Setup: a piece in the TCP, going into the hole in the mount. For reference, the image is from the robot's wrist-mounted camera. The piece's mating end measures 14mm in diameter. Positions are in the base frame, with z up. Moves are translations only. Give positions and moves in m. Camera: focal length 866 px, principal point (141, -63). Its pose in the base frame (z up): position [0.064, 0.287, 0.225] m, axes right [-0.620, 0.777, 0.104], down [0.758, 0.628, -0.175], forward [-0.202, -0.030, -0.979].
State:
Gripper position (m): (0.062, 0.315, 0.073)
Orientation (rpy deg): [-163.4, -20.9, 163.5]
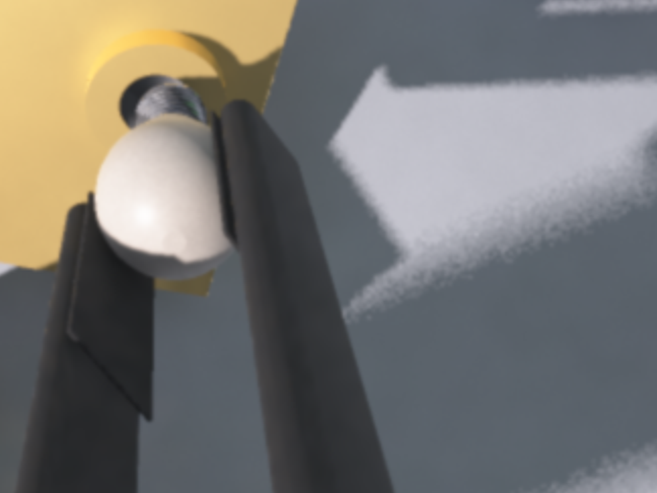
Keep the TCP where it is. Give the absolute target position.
(0.062, 0.315, 0.073)
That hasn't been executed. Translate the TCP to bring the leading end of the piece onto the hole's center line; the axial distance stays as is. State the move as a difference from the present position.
(0.002, -0.002, -0.001)
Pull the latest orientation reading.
[-163.4, -20.9, 163.5]
